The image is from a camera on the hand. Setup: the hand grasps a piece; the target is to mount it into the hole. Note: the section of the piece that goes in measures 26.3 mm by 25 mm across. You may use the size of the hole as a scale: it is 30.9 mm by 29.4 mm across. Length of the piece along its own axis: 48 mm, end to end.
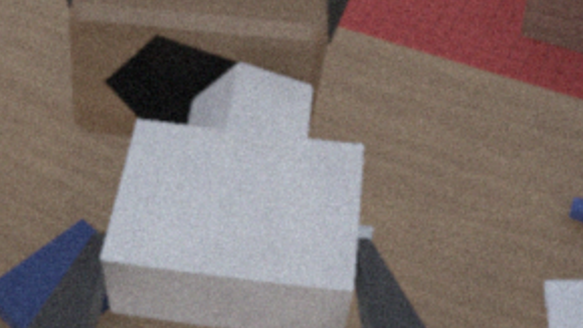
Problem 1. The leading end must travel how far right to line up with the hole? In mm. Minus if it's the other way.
-17.4
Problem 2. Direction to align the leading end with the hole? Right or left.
left
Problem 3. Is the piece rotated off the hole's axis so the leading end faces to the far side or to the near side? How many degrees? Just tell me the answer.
near side, 4.2°
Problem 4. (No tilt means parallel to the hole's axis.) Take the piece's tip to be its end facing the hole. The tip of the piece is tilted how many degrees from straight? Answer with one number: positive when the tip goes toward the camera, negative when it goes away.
+4.2°
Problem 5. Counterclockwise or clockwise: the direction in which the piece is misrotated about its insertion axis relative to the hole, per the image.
counterclockwise
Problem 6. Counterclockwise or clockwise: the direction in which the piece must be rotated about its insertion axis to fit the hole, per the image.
clockwise
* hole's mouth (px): (177, 89)
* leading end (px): (258, 103)
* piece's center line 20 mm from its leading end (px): (245, 179)
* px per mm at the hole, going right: 4.6
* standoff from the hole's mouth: 2.5 mm
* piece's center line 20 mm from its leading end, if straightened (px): (254, 176)
